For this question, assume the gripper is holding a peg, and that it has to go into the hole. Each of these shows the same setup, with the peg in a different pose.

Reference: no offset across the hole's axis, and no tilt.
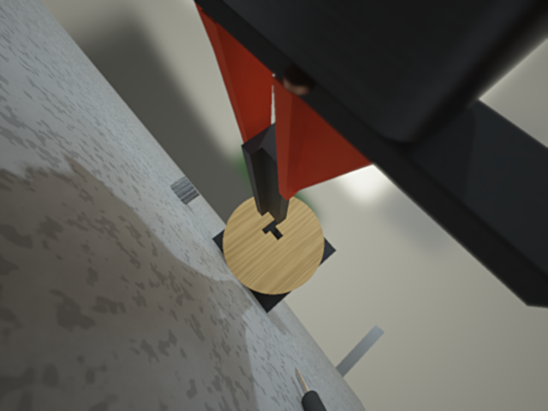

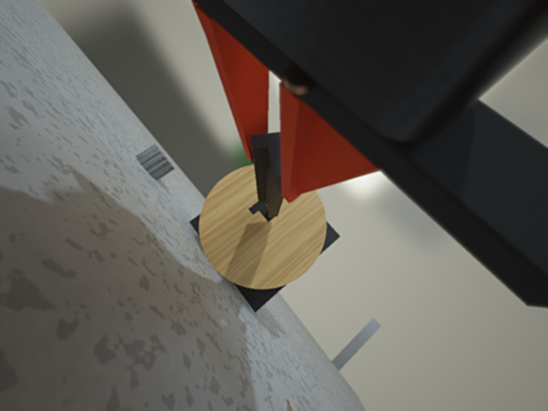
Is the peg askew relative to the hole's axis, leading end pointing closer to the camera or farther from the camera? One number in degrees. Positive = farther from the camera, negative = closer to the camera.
4

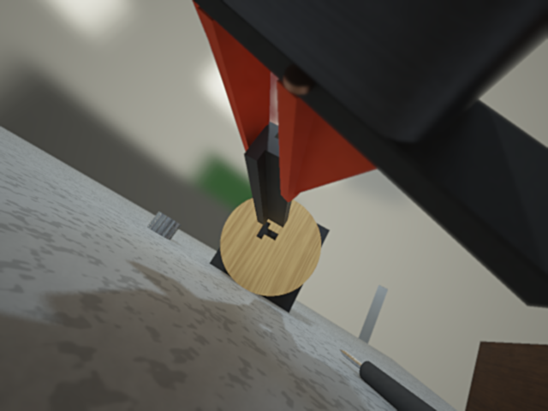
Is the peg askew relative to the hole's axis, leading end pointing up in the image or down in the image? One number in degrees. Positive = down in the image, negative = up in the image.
3

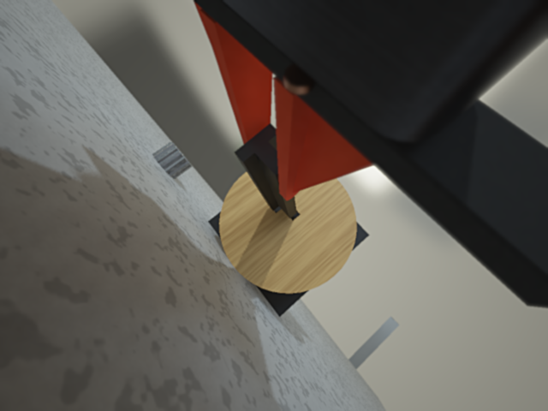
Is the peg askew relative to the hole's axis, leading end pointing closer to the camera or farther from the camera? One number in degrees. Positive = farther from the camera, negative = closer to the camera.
2

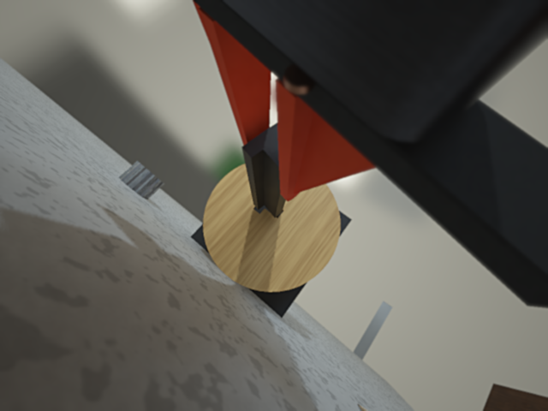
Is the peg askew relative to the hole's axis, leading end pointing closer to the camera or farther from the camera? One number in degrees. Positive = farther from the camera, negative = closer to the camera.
4

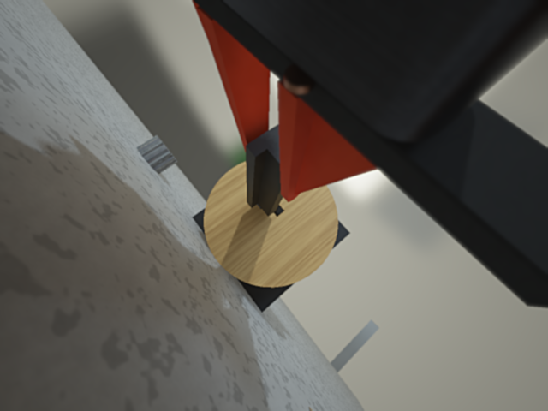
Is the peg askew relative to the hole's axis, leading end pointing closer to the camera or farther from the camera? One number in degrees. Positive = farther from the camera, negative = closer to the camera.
4

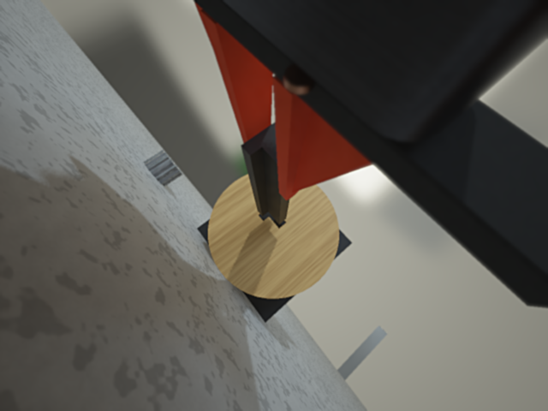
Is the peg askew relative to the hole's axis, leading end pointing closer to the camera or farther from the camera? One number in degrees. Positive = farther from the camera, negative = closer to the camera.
0

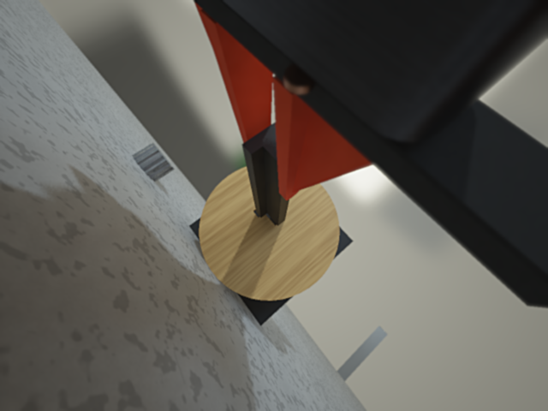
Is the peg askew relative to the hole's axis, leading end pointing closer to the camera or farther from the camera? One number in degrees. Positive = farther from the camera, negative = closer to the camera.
-1
